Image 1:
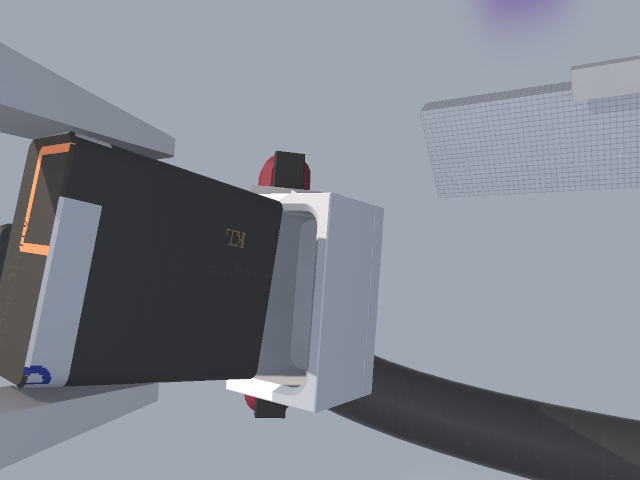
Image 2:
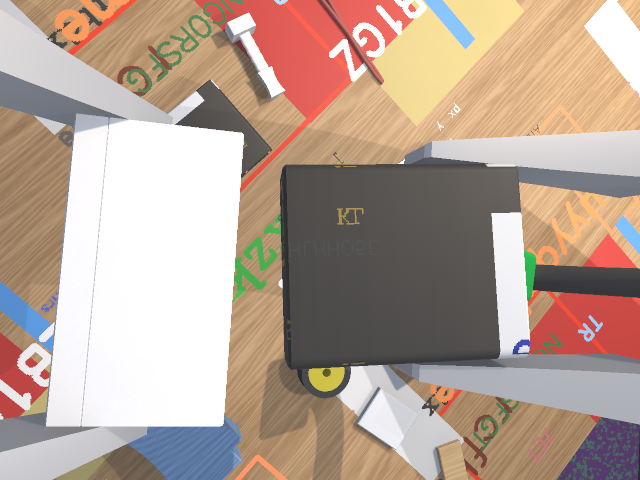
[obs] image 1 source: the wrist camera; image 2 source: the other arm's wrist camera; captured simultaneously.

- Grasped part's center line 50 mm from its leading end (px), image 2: (469, 261)
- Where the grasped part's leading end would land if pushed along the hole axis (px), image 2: (231, 263)
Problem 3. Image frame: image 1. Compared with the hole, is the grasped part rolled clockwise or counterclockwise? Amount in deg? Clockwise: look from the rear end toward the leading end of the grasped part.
Clockwise, 2°
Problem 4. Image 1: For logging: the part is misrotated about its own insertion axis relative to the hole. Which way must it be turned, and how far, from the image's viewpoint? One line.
counterclockwise 2 degrees
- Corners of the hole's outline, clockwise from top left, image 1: (251, 209), (314, 209), (301, 391), (238, 376)
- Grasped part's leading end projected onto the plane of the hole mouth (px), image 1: (275, 285)
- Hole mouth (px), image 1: (275, 296)
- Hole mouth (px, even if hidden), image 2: (230, 276)
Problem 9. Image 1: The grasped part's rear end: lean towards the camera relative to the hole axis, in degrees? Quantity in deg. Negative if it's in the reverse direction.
-5
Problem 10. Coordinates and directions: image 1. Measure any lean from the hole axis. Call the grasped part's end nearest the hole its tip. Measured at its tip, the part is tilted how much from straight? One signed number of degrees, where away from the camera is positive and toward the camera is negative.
-5°
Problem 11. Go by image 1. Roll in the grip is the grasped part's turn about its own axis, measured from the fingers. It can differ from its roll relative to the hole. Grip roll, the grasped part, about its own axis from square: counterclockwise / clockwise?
Clockwise
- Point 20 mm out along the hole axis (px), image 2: (307, 280)
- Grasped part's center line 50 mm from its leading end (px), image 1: (76, 260)
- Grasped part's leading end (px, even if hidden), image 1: (246, 285)
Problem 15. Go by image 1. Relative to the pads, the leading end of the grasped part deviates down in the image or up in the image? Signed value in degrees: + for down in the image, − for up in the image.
5
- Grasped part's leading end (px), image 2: (283, 267)
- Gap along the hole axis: 13.4 mm
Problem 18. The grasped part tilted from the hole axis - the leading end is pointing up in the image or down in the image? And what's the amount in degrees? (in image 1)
Down, 6°
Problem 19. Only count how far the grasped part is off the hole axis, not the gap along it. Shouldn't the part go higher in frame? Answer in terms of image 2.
No
